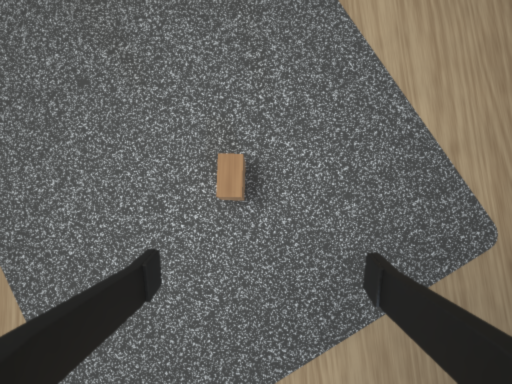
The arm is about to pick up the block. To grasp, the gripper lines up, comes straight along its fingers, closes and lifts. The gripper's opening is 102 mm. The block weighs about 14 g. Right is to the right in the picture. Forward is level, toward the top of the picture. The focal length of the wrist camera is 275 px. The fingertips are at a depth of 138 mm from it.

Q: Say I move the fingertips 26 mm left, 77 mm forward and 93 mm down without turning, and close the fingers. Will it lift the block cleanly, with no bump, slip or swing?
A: Yes.
